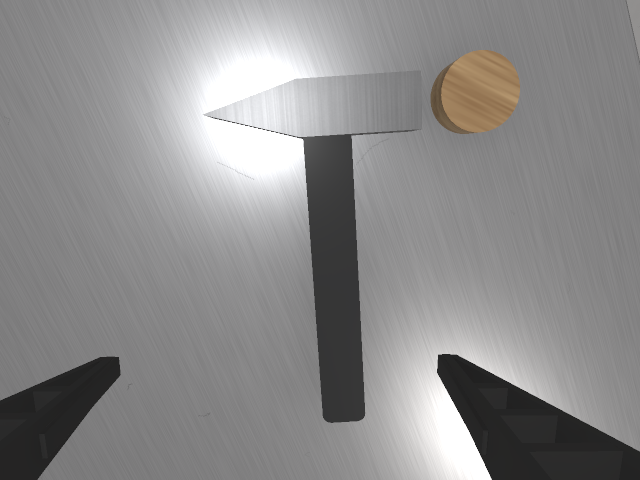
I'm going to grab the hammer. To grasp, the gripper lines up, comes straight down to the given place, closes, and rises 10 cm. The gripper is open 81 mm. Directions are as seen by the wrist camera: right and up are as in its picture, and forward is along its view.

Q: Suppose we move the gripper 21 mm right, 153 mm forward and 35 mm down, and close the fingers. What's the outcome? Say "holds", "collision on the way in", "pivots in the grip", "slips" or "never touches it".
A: pivots in the grip

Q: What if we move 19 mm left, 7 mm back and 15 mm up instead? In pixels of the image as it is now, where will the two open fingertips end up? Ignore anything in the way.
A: (27, 311) and (364, 309)

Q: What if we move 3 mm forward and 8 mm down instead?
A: (125, 393) and (434, 391)
